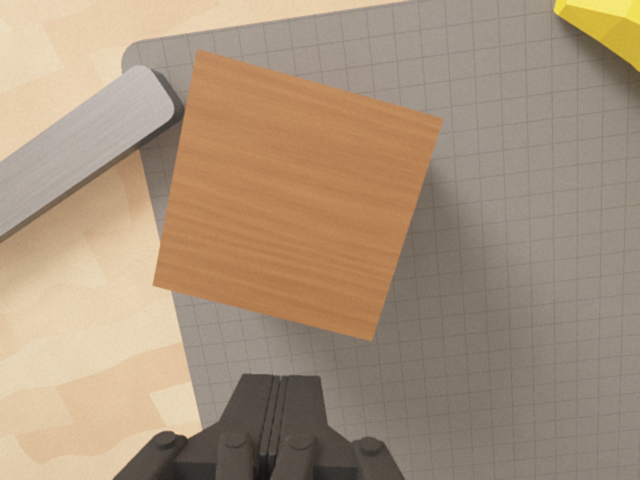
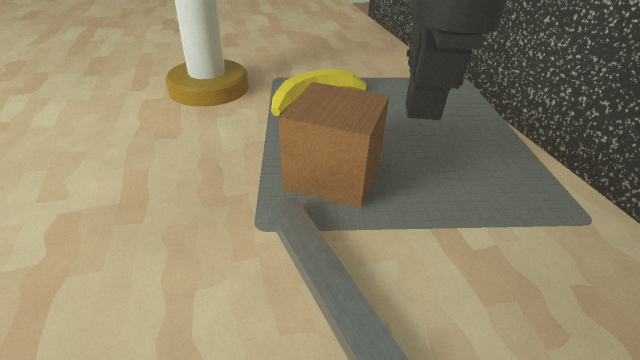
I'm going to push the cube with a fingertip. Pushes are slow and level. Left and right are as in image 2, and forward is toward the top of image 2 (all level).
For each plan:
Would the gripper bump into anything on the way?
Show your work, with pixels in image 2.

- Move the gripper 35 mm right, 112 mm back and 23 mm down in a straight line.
Path of the gripper's tip: (422, 111) to (533, 261)
Height above the table: 65 mm to 42 mm
Nothing is in the way.
Answer: No
